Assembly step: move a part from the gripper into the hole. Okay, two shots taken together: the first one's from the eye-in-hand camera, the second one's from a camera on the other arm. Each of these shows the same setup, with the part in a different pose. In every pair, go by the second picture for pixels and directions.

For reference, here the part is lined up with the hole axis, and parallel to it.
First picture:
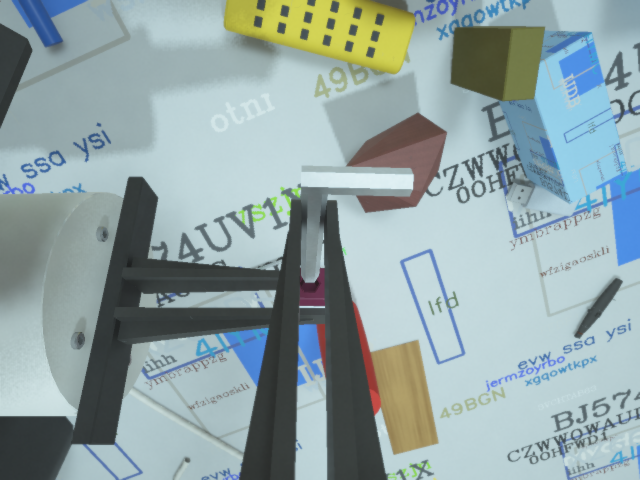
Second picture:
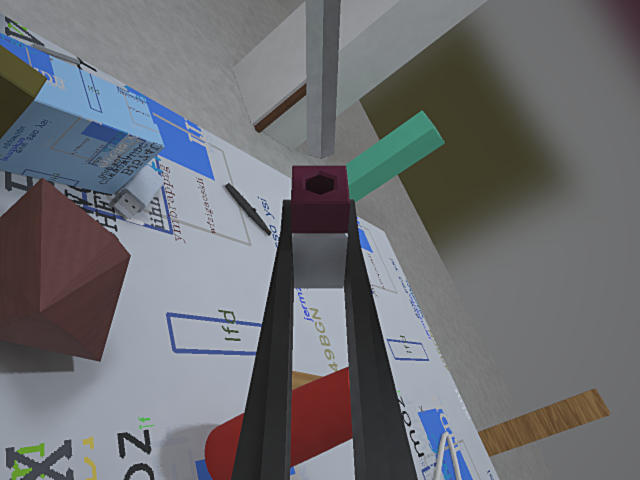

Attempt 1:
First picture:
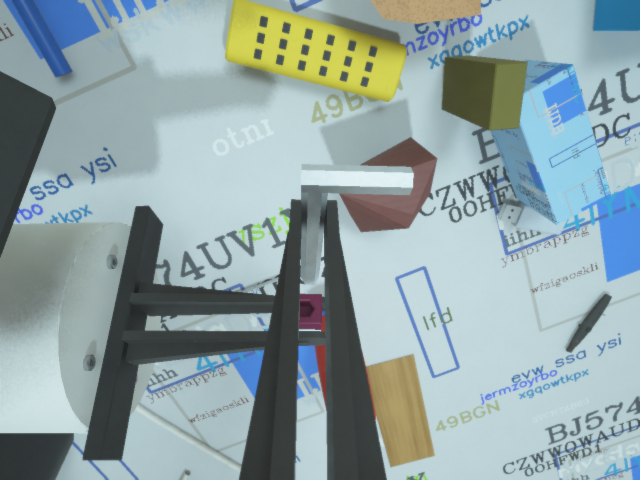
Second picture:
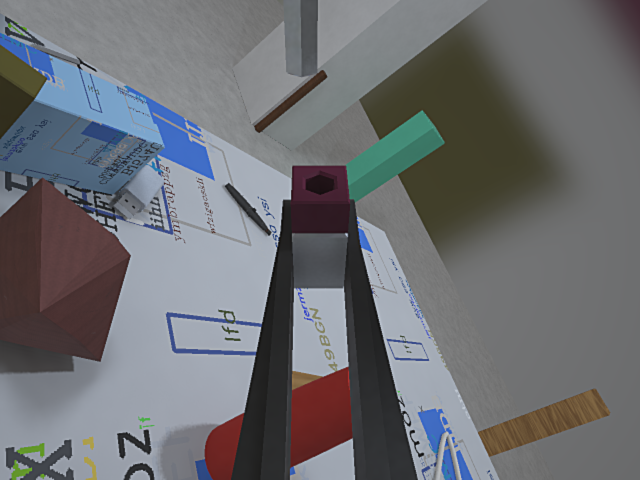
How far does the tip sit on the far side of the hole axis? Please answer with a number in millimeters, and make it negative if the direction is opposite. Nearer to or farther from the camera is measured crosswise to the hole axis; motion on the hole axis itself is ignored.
+1.2
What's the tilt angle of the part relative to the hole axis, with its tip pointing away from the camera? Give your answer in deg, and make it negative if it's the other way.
0
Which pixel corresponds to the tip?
(301, 70)
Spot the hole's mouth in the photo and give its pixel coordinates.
(319, 182)
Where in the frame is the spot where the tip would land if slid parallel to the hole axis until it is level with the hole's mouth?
(303, 178)
